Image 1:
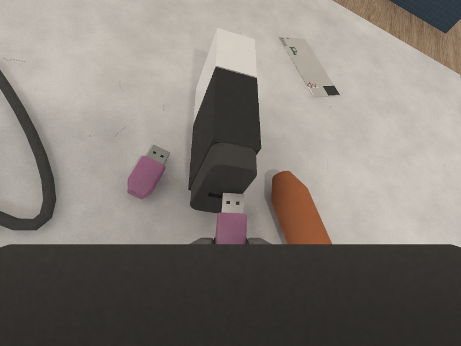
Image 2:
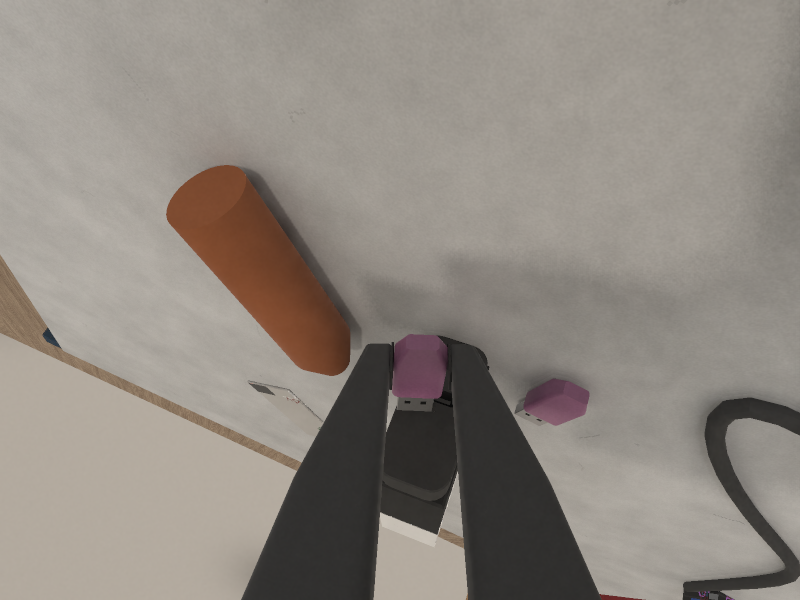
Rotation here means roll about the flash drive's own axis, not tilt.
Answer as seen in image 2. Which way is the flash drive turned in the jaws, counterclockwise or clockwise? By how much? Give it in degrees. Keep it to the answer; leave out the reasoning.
0°
